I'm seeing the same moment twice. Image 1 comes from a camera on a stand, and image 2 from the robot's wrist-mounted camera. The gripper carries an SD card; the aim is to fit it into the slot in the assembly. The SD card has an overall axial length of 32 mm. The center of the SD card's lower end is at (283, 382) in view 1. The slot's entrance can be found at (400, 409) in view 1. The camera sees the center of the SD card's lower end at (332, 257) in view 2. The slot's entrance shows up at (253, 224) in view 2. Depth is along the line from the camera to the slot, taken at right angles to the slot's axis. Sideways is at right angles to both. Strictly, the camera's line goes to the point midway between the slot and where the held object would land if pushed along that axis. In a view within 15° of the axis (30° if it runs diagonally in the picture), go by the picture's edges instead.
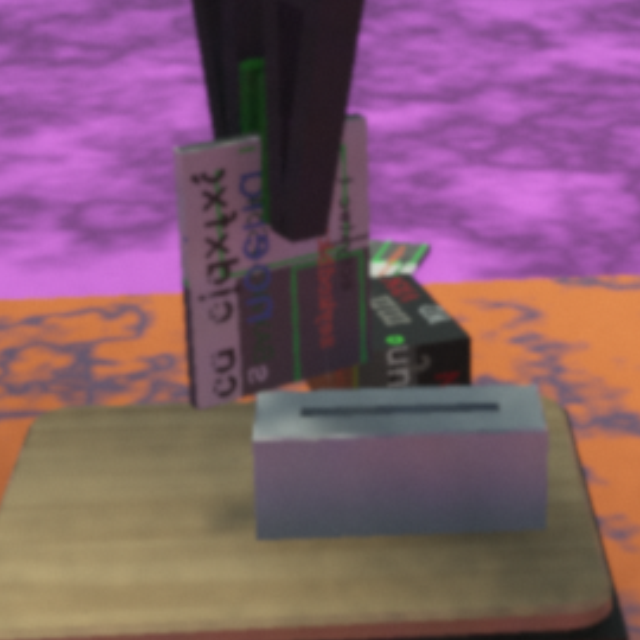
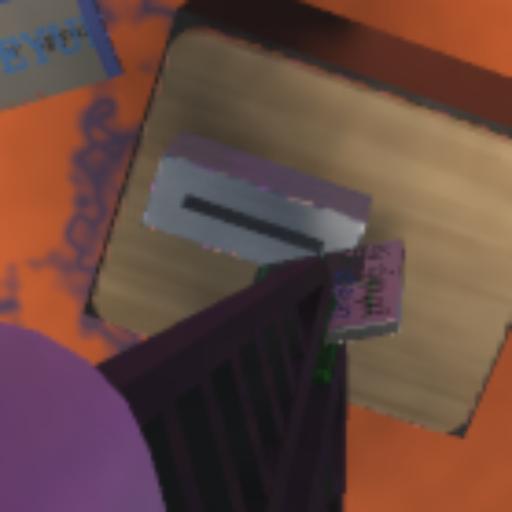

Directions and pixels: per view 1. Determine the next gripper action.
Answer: Roll the SD card 31° clockwise, as seen from its rear end. Move the SD card 14.1 mm right and 0.7 mm away from the camera. Then push it straight in.
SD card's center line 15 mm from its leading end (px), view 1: (278, 268)
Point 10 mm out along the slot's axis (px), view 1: (399, 334)
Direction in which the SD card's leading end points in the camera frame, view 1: [-0.02, 0.93, 0.36]
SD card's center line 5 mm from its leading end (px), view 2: (329, 268)
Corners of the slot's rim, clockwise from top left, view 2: (185, 193), (325, 241), (320, 254), (180, 206)
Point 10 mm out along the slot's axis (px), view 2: (243, 246)
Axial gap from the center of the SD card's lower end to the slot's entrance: 4.4 mm
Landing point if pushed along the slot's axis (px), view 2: (334, 247)
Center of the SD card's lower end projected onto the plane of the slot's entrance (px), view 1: (284, 415)
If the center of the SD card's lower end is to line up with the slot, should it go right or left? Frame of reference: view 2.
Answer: Left
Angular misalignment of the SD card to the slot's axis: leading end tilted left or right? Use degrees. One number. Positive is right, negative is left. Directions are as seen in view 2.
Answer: -1
